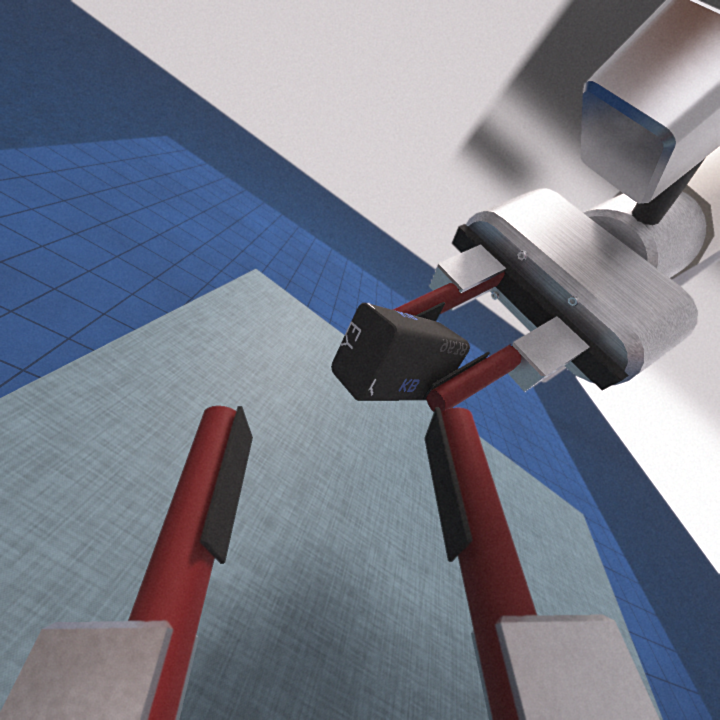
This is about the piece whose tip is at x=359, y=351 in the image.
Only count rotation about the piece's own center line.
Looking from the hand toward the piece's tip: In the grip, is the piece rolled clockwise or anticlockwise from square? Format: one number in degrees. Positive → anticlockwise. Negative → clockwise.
-17
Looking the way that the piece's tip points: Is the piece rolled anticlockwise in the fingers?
no
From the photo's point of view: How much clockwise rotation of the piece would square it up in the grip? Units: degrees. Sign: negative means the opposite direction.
17
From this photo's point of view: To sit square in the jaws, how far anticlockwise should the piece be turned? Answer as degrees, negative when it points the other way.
-17
